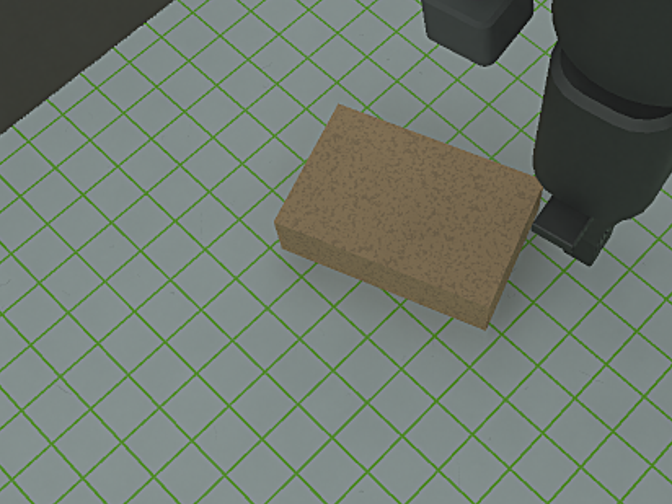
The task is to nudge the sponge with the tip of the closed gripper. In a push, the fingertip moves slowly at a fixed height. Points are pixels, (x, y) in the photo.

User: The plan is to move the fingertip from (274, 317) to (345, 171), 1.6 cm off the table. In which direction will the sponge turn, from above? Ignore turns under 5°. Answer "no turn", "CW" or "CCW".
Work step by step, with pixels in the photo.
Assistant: In the photo, it goes mostly up.
The center of mass is at (410, 215).
The push's line passes left of the center of mass.
Pushing up, left of the center of mass, turns it clockwise.
Answer: CW
